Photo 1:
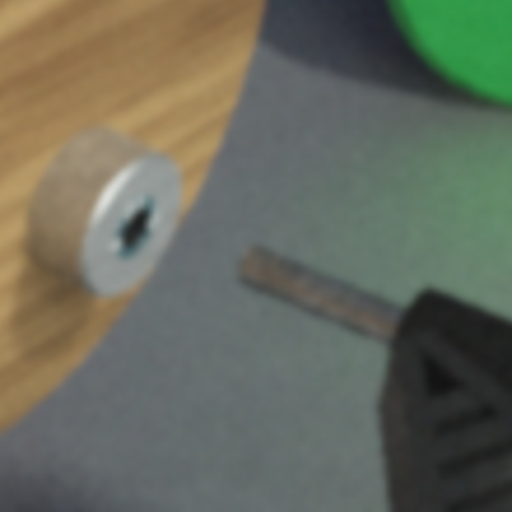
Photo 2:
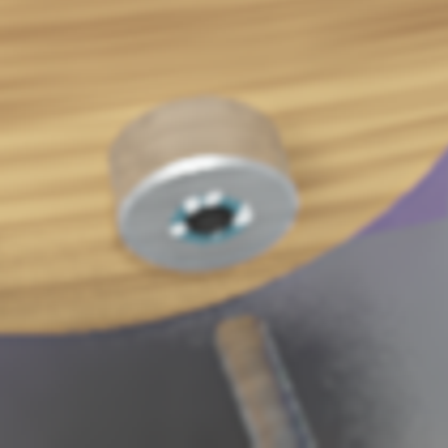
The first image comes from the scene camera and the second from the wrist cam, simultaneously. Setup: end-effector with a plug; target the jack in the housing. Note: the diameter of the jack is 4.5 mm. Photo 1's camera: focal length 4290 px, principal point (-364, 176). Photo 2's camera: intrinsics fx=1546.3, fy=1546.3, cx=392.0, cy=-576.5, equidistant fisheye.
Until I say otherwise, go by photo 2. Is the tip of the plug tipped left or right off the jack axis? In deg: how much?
6 degrees left

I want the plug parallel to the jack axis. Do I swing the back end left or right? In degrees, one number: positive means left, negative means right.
6

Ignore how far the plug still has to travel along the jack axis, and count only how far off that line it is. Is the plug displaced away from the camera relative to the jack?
No

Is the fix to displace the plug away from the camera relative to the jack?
Yes
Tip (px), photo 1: (245, 262)
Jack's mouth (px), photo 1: (135, 227)
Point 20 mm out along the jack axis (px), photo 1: (303, 314)
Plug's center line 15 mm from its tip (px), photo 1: (384, 321)
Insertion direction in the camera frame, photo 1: [-0.71, -0.39, 0.58]
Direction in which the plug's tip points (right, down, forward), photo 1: [-0.78, -0.35, 0.51]
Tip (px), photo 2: (237, 326)
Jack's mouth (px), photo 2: (209, 219)
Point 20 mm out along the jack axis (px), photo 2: (255, 415)
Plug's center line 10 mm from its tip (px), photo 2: (277, 428)
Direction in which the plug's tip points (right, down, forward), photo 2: [-0.35, -0.35, 0.87]
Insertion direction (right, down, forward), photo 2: [-0.25, -0.37, 0.90]
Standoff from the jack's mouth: 12.8 mm
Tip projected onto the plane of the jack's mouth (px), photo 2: (208, 203)
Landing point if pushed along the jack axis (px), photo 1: (138, 208)
